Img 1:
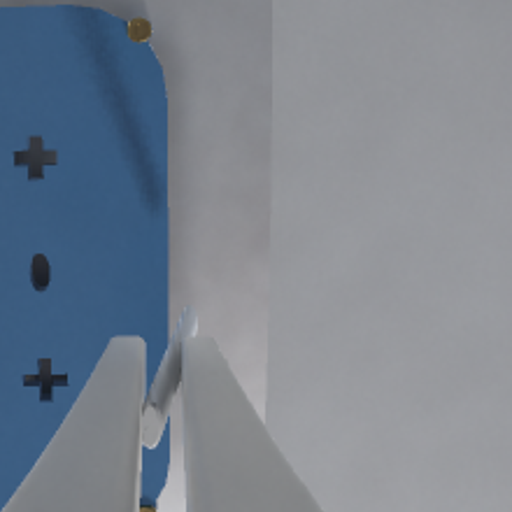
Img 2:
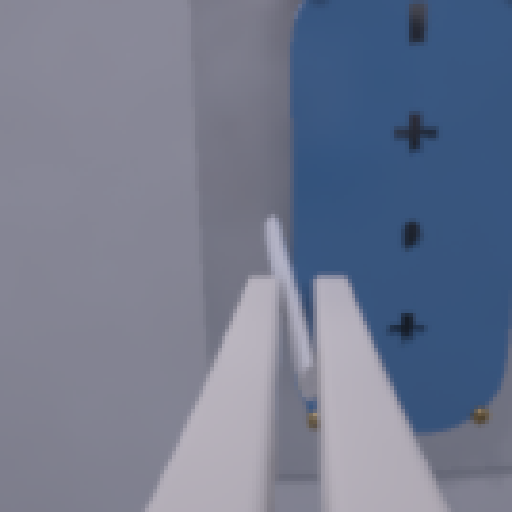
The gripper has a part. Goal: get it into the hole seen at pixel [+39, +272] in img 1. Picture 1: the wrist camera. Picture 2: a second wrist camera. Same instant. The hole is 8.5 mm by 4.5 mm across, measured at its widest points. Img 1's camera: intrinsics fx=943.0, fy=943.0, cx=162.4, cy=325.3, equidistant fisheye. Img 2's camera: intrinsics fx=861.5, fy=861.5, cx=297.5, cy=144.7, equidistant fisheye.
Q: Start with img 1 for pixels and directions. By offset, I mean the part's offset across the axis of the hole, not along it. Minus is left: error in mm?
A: 32.1 mm

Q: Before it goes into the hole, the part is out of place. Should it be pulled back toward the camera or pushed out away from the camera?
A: Pulled back

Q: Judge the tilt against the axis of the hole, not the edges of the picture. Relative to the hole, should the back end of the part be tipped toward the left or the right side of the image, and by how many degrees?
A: Toward the right side, 8 degrees

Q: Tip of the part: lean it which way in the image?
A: Left

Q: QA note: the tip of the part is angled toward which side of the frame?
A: Right
